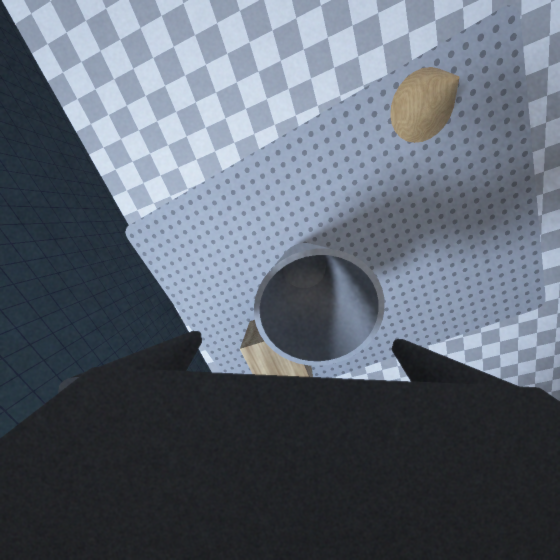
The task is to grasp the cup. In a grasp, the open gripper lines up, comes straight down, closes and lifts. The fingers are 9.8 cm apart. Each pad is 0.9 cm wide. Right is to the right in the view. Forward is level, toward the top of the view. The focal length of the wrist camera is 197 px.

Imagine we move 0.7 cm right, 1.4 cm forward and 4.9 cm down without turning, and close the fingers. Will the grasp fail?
No.

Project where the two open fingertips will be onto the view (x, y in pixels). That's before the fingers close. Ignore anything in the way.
[237, 282] and [372, 286]

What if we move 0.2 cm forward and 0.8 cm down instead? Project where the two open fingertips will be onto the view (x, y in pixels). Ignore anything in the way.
[207, 325] and [386, 332]

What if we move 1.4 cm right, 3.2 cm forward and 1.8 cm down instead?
[233, 270] and [412, 275]

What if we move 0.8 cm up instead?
[195, 346] and [400, 355]
